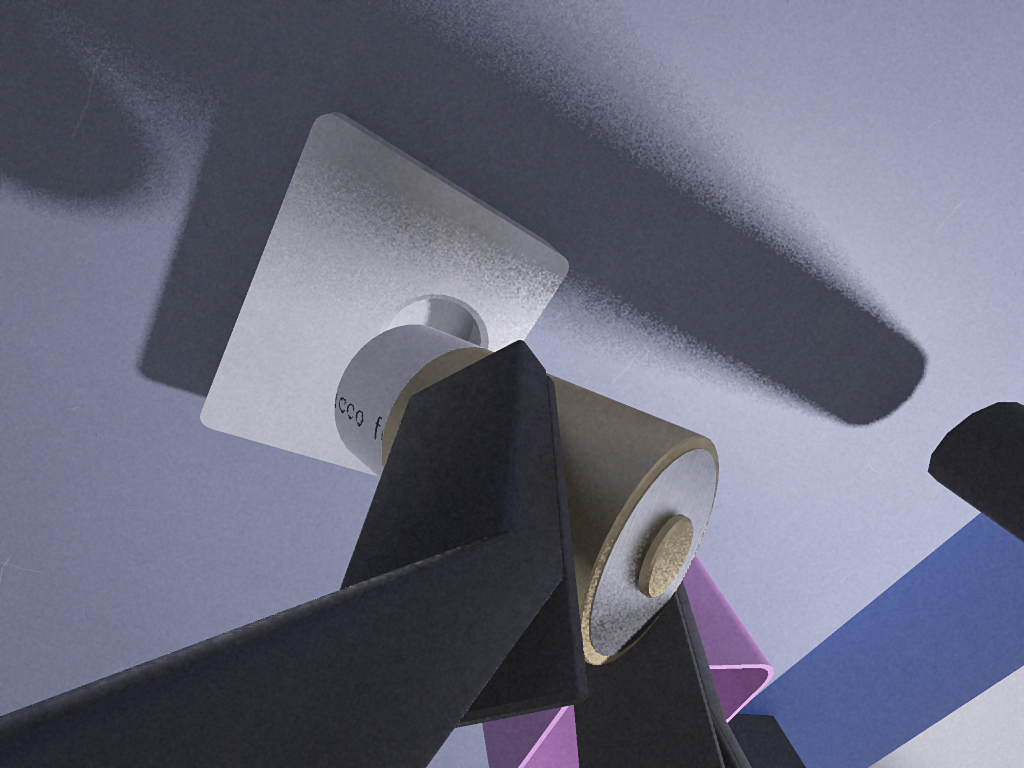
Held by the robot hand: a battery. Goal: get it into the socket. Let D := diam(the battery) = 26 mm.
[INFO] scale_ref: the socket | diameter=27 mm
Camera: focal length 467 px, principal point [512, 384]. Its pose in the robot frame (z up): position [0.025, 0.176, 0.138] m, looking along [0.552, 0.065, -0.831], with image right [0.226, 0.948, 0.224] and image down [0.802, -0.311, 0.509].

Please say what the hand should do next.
Tilt the battery's rear end 30° to the left and 5° away from the viewer, pivoting on its leading end. Shift the battery 8 mm to the right and 15 mm away from the viewer. Then guide it straight in.
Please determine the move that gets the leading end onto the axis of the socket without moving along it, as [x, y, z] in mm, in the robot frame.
[16.6, 4.3, 0.0]
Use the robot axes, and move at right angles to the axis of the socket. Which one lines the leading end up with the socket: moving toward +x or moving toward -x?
+x
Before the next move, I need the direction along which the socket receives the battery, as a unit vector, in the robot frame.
[0.00, 0.00, -1.00]
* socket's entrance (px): [434, 346]
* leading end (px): [405, 396]
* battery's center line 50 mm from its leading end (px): [660, 552]
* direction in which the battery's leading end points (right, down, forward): [-0.68, -0.31, 0.66]
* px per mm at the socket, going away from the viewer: 3.2
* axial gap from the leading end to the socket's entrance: 49 mm
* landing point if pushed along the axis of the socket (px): [399, 297]
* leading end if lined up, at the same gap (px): [456, 456]
